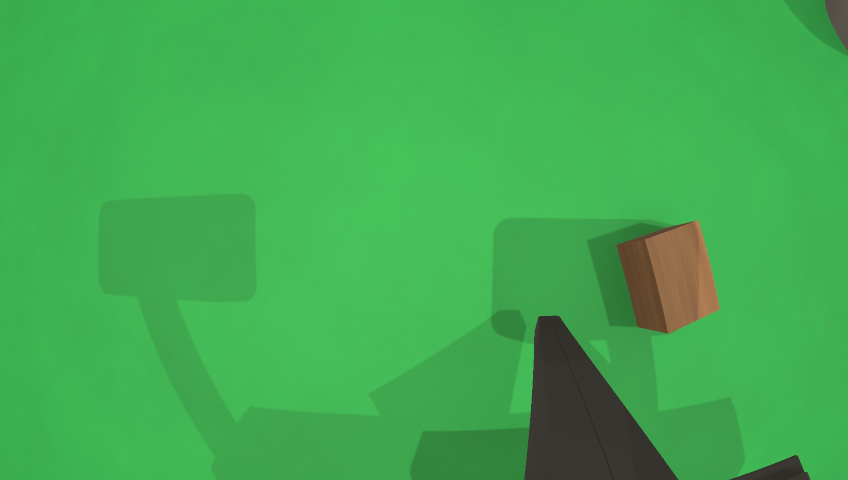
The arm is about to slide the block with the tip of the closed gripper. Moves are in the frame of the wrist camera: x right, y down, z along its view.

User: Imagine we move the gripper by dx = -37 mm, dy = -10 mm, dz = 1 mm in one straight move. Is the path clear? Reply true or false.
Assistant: true
